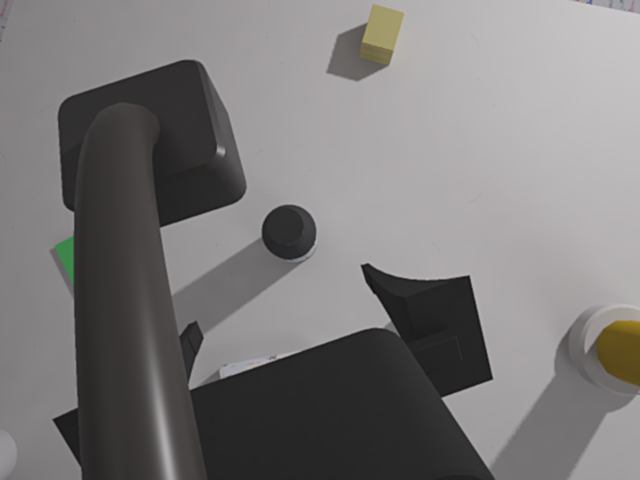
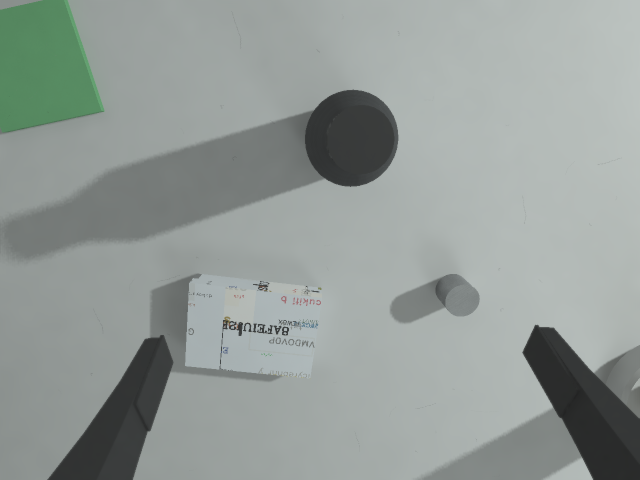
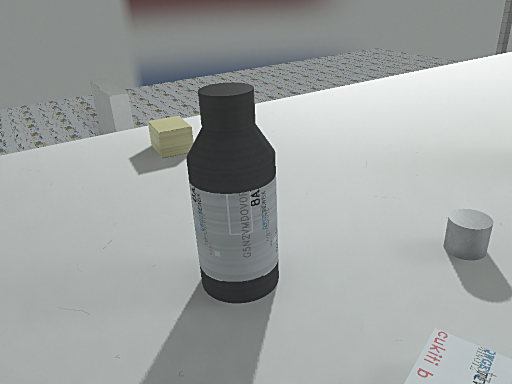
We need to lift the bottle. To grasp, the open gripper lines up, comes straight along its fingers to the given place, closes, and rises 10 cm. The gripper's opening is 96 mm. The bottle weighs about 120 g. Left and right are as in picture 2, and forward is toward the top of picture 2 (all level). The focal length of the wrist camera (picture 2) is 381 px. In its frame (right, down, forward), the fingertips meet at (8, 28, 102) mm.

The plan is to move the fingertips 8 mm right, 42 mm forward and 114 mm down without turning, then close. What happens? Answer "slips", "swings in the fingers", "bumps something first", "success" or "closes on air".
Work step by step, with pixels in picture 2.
Open fingertips: (253, 159) and (435, 156)
Their height above the table: 76 mm
Way in: clear.
The fingers overlap it by 28 mm from their tips.
Width at the pads: 46 mm
Once gripped, the pads press on it about 10° from head-on.
Weight: about 120 g
Center of mass: (345, 139)
The pads can hold that.
Answer: success
